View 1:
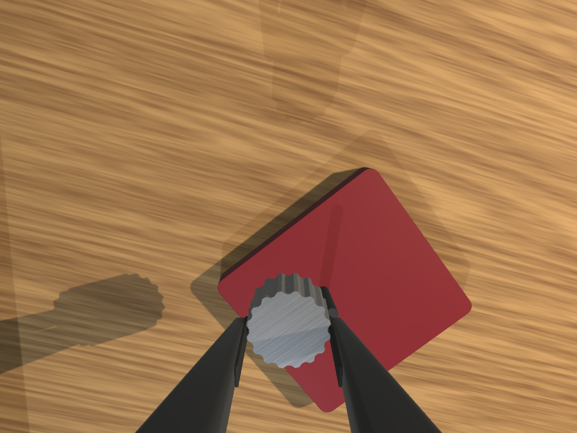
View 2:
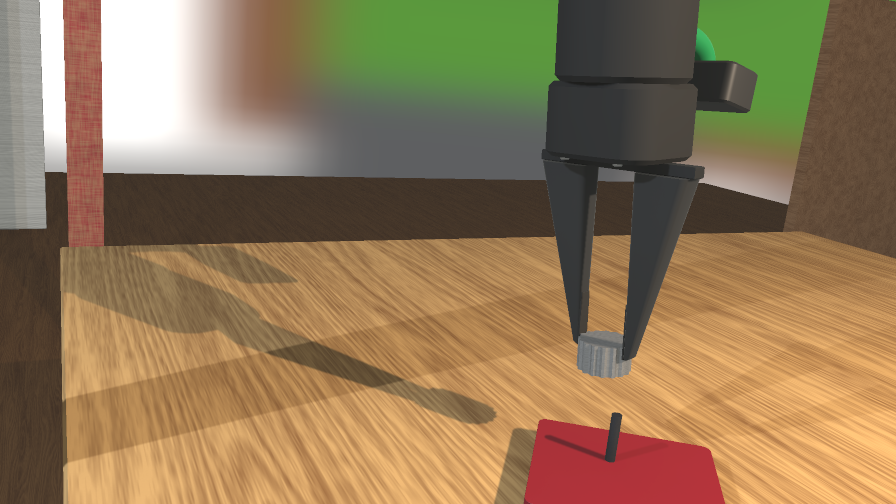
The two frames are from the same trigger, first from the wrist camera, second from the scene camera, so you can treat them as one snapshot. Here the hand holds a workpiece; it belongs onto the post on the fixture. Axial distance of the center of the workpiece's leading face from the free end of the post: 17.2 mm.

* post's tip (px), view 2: (617, 414)
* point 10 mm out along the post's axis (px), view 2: (619, 397)
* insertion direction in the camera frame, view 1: [-0.06, -0.18, 0.98]
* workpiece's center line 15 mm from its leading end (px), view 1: (288, 327)
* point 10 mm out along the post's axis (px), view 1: (336, 324)

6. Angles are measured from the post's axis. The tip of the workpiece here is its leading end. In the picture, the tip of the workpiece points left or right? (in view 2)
right

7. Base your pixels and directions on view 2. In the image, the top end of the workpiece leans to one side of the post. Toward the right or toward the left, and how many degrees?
Toward the left, 4°
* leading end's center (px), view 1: (288, 308)

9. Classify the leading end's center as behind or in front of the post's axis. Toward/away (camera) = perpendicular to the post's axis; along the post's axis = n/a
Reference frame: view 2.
behind
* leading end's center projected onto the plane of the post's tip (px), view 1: (286, 292)
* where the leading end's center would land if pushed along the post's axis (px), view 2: (599, 395)
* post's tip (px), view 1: (332, 314)
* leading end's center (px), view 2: (603, 368)
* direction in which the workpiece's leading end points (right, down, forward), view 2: [-0.02, 0.97, 0.23]
